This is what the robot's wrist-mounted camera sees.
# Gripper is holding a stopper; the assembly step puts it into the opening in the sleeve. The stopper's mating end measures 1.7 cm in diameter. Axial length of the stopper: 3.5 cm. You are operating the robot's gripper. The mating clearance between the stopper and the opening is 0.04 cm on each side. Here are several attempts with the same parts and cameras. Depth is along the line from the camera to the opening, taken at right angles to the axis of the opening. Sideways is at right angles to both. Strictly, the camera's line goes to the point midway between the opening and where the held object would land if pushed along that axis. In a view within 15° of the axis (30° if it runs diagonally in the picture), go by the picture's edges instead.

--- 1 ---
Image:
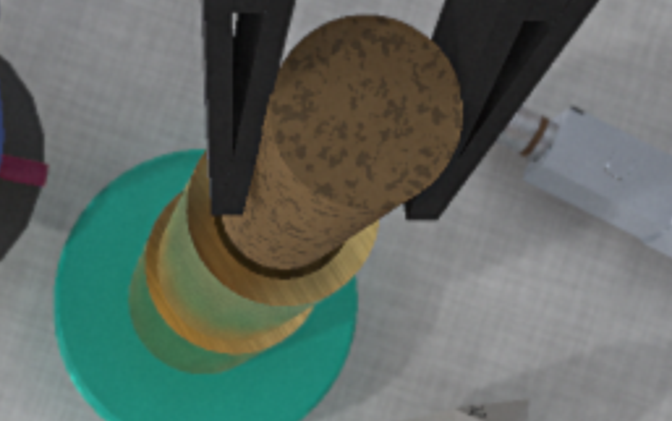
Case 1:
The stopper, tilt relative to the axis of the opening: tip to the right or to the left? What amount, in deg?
0 deg
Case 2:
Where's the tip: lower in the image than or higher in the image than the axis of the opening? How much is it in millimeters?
higher, 0.1 mm
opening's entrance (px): (283, 208)
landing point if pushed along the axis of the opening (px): (281, 208)

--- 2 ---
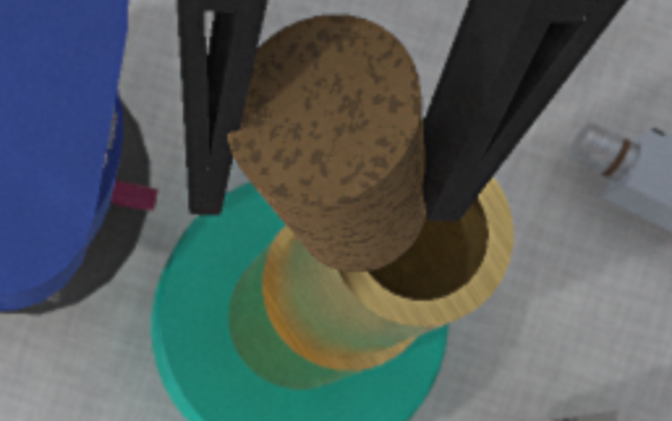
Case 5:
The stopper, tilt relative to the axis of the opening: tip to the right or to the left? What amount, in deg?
right, 21 deg
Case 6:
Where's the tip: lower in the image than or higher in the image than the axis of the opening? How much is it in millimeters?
higher, 0.8 mm
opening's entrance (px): (422, 234)
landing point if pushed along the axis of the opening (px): (338, 227)

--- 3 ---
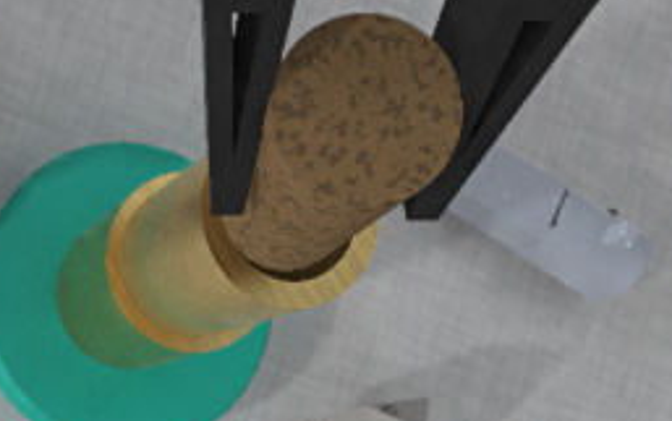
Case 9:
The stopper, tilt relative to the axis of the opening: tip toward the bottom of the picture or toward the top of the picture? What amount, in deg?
down, 7 deg
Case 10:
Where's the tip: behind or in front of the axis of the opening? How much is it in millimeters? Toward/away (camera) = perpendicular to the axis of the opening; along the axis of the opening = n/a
in front, 1.6 mm
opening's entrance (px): (292, 211)
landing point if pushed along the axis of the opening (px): (278, 210)

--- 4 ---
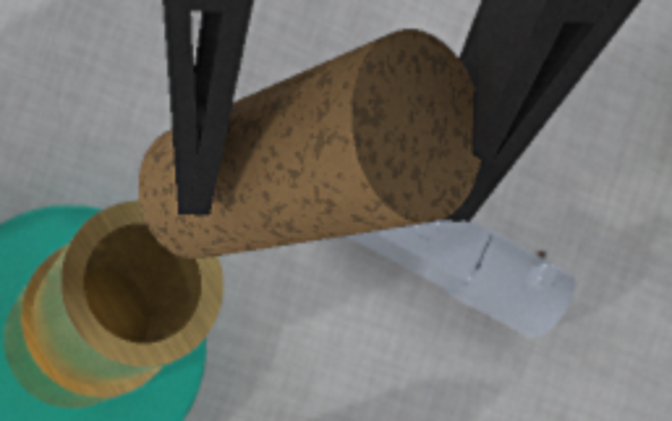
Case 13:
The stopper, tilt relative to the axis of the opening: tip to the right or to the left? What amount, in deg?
left, 23 deg
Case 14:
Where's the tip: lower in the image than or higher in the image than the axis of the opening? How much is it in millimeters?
higher, 6.1 mm
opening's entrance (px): (143, 283)
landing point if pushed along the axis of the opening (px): (142, 242)

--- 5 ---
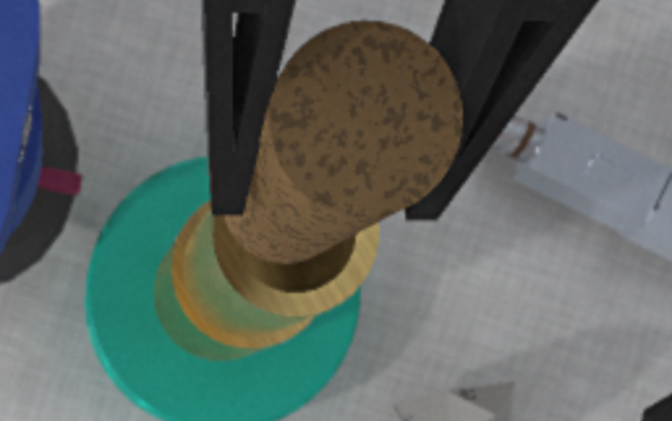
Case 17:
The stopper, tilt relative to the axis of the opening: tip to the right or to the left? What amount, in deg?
0 deg
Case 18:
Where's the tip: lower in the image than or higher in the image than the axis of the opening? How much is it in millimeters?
lower, 0.3 mm
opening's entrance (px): (295, 232)
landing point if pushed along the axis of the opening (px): (250, 233)

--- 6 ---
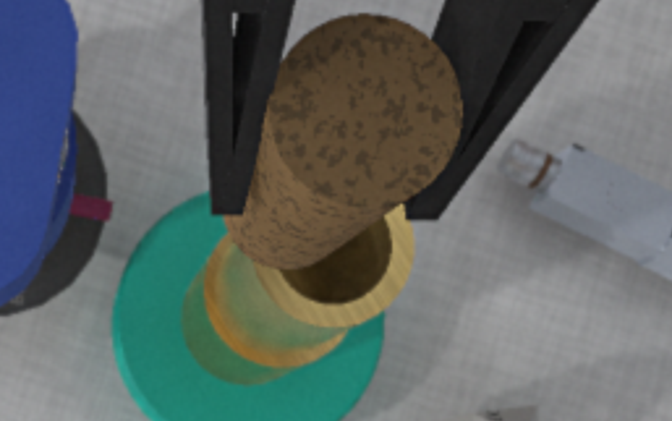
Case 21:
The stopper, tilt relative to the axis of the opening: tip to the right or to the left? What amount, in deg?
0 deg
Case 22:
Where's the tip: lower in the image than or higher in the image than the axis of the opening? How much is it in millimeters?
lower, 1.1 mm
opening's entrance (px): (332, 245)
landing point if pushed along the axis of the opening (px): (247, 252)

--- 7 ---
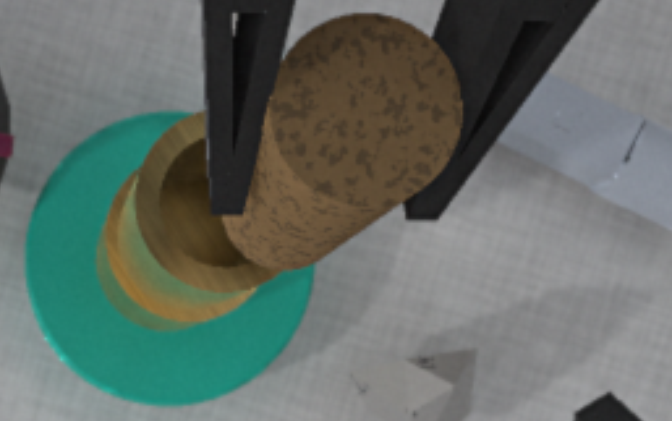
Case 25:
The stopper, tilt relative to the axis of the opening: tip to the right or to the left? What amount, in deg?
0 deg
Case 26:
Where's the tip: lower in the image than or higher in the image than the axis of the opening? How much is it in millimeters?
lower, 2.7 mm
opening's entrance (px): (225, 200)
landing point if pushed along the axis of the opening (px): (265, 220)

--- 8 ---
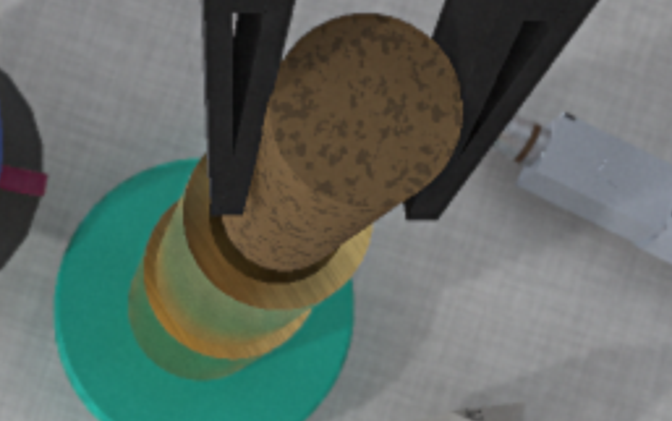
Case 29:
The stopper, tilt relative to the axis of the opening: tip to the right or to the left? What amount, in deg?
0 deg
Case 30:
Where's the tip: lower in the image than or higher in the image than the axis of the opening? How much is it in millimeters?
0.0 mm
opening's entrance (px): (278, 214)
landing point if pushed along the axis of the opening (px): (278, 214)
